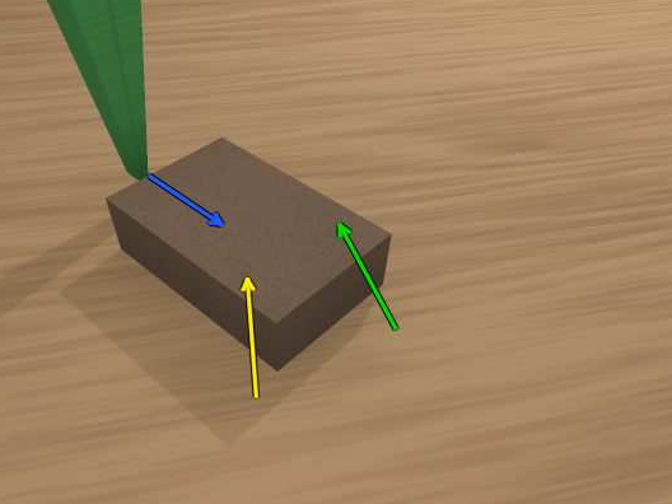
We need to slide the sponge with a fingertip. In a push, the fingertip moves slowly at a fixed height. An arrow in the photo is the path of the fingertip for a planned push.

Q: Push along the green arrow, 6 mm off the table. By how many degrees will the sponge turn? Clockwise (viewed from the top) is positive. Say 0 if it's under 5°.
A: -33
